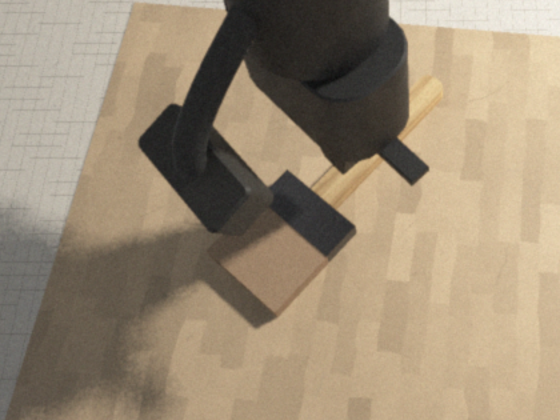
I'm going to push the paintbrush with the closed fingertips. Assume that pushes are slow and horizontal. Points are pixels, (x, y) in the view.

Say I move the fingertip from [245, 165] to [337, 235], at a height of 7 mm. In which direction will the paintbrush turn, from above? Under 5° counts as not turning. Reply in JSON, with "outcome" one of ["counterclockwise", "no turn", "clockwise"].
{"outcome": "counterclockwise"}
